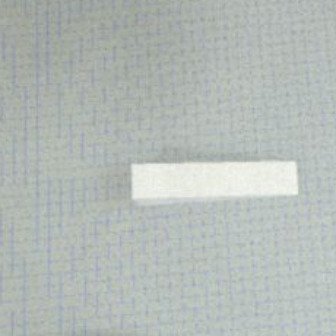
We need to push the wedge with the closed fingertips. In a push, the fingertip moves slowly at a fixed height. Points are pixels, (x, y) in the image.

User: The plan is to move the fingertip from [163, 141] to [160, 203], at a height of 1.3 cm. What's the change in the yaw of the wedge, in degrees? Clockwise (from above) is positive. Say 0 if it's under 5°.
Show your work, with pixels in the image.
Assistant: In the image, it goes mostly down.
The center of mass is at [197, 182].
The push's line passes left of the center of mass.
Pushing down, left of the center of mass, turns it counterclockwise.
Answer: -29
